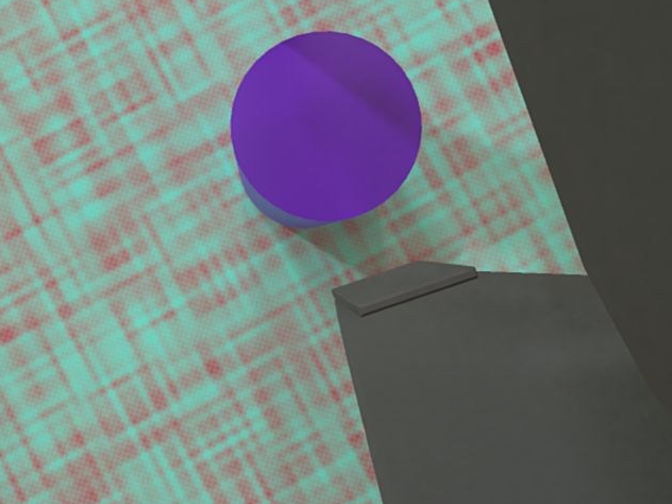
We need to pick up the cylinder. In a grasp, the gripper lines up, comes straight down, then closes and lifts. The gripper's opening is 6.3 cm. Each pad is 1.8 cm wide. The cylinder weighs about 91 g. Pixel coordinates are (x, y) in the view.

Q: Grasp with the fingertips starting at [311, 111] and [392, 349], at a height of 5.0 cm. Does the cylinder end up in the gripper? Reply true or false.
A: false
